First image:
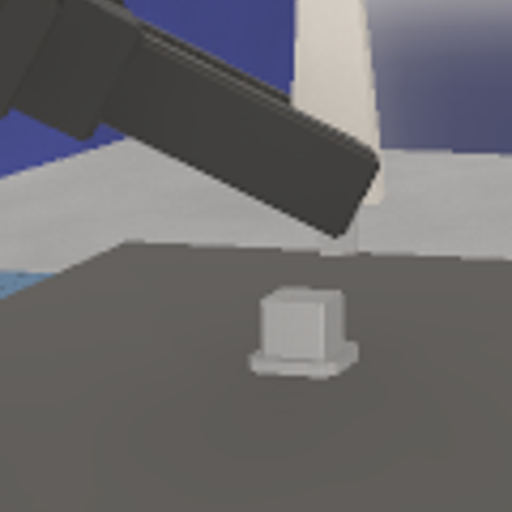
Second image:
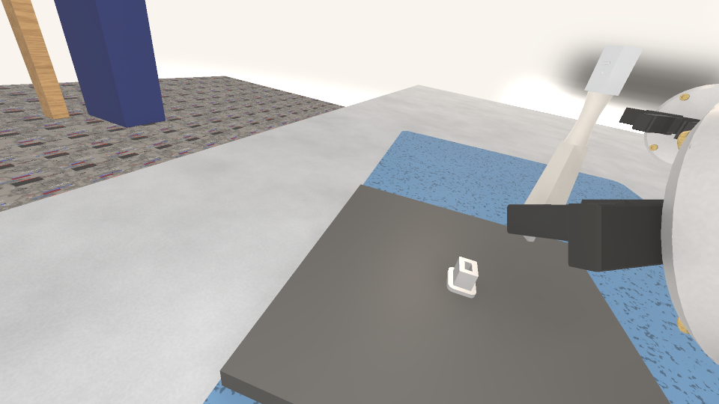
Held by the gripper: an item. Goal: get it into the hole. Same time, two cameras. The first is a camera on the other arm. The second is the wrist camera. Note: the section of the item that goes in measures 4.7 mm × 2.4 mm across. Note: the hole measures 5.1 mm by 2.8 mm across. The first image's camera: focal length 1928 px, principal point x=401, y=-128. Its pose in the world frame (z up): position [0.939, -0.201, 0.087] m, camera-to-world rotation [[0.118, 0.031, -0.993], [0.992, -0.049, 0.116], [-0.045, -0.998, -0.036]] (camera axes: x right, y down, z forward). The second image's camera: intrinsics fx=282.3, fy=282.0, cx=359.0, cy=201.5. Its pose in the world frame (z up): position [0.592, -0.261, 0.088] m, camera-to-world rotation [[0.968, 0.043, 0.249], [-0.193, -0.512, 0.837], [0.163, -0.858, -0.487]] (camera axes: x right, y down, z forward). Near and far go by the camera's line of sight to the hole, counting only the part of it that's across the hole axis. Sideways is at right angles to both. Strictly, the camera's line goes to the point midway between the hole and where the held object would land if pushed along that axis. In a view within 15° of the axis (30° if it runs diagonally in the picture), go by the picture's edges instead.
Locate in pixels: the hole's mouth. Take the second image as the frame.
x=468, y=266
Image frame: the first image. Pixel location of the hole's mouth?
x=301, y=295
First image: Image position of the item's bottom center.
x=338, y=253
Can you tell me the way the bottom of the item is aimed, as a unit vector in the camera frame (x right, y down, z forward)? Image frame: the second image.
[-0.12, 0.87, 0.48]
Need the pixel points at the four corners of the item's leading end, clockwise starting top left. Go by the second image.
x=522, y=234, x=527, y=235, x=533, y=242, x=527, y=241
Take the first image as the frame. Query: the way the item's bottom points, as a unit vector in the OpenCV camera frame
[0.03, 1.00, -0.01]
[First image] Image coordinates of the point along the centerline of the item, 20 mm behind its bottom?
x=334, y=99
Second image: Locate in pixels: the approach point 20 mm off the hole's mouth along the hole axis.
x=487, y=226
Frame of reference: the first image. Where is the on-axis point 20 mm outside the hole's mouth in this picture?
x=295, y=157
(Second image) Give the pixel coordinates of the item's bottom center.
x=527, y=238
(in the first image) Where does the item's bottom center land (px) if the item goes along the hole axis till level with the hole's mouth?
x=342, y=343
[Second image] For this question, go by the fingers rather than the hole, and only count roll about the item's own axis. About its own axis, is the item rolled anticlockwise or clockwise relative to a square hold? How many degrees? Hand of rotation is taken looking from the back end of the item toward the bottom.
Unclear from this view: probably between 47° clockwise and 11° clockwise. A closer look or another angle would help.
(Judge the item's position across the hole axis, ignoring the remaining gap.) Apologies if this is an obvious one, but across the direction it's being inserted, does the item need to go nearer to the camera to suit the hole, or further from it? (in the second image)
nearer
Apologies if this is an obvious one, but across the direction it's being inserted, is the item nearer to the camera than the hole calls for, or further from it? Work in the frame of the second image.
further
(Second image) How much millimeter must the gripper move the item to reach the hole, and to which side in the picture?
14.6 mm to the left
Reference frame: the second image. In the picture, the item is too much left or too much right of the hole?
Too much right
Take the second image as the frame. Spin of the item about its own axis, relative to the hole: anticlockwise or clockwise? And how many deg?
Unclear from this view: probably between 7° anticlockwise and 43° anticlockwise. A closer look or another angle would help.
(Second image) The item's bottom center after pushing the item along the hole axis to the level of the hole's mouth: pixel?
x=515, y=259
